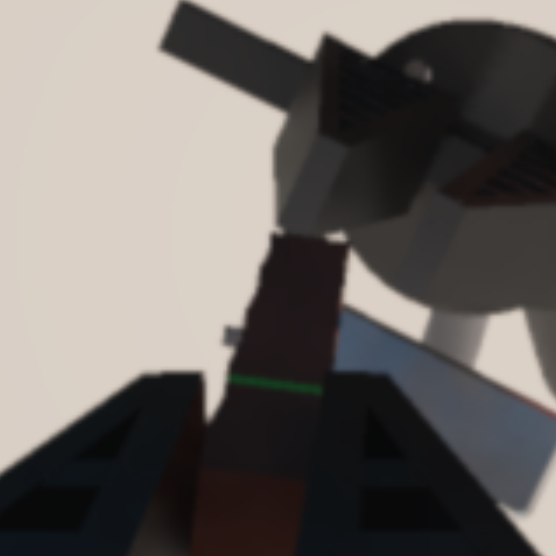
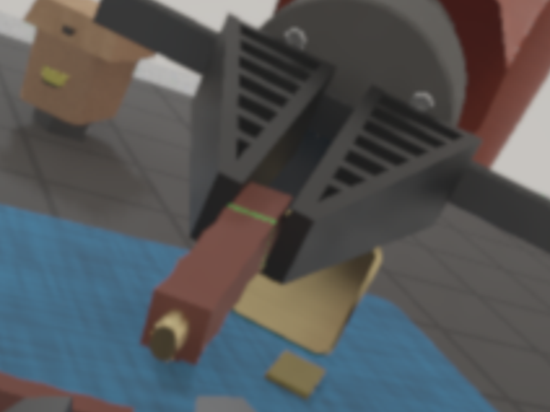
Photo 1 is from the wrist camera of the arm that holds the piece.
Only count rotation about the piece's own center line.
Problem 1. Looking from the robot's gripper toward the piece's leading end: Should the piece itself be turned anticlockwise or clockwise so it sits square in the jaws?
Anticlockwise
